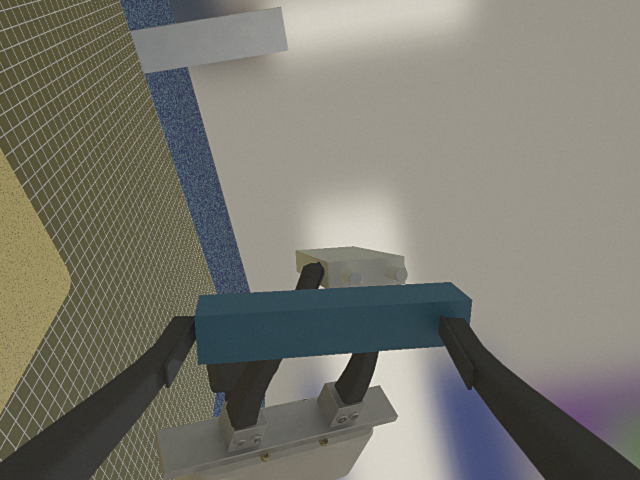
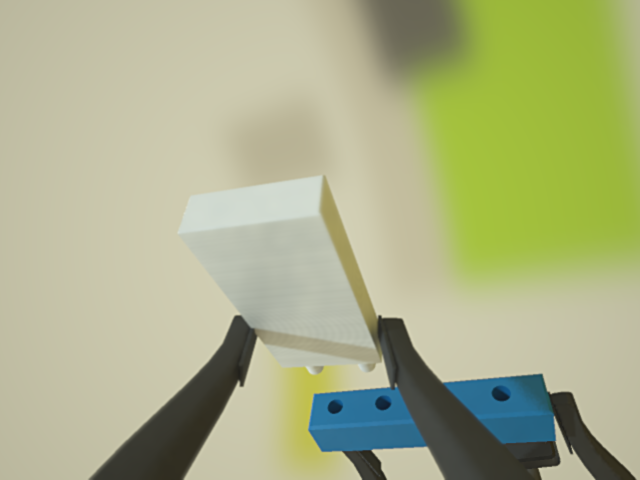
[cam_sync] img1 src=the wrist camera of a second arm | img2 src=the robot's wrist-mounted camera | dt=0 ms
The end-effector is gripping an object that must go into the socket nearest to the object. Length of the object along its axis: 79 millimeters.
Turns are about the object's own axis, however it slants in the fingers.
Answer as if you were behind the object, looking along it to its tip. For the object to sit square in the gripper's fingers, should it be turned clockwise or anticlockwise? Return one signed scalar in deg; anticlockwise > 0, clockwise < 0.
4
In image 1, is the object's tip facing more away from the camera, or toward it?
toward
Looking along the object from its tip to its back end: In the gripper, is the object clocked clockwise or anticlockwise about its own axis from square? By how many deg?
anticlockwise, 4°
